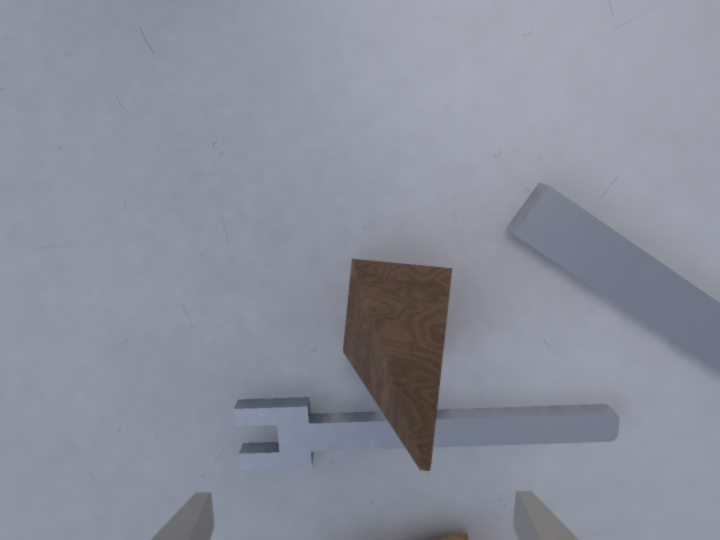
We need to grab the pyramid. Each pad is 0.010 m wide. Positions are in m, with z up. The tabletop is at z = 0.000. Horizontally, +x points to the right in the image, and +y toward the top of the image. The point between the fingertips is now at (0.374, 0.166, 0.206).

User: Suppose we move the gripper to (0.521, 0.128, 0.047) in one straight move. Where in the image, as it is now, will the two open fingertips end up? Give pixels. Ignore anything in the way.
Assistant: (583, 354) and (704, 353)

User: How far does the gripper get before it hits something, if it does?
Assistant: All the way
